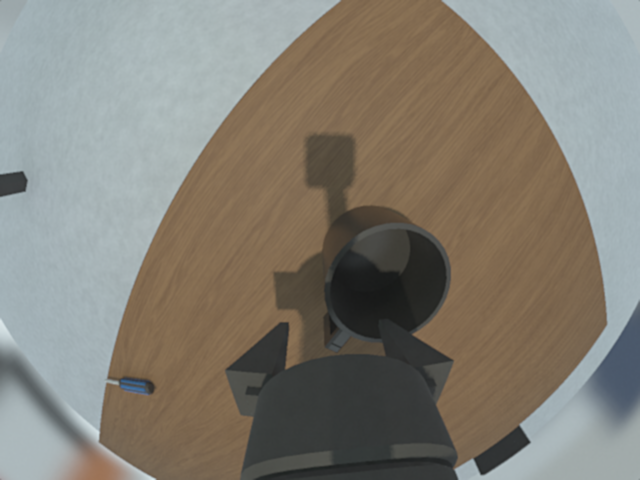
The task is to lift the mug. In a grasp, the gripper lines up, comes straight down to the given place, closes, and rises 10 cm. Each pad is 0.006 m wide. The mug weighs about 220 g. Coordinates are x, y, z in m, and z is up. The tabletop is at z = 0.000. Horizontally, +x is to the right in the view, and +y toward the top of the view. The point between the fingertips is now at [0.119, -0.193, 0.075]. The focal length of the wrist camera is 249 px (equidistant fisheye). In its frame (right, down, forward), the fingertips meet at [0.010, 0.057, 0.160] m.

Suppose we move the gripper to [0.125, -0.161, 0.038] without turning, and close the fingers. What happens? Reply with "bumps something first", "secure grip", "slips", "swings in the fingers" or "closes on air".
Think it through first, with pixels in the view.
Open fingertips: [300, 260] and [380, 259]
Their height above the table: 0.038 m
Way in: clear.
The fingers overlap it by 0.041 m from their tips.
Width at the pads: 0.008 m
Once gripped, the pads press on it about 10° from head-on.
Weight: about 220 g
Center of mass: [372, 269], 0.039 m horizontally from the middle of where it's gripped
The pads can hold that.
Answer: secure grip

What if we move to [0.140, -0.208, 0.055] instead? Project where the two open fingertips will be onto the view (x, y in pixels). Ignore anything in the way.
[321, 325] and [397, 322]

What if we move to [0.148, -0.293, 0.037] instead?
[328, 381] and [387, 377]

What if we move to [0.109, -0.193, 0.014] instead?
[285, 285] and [353, 284]

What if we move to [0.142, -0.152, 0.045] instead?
[323, 253] and [404, 251]

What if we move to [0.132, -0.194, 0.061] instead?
[309, 314] and [392, 311]

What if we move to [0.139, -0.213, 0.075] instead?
[319, 347] and [402, 342]

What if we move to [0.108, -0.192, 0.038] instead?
[280, 297] and [356, 296]

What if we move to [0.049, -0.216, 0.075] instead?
[203, 343] and [279, 349]
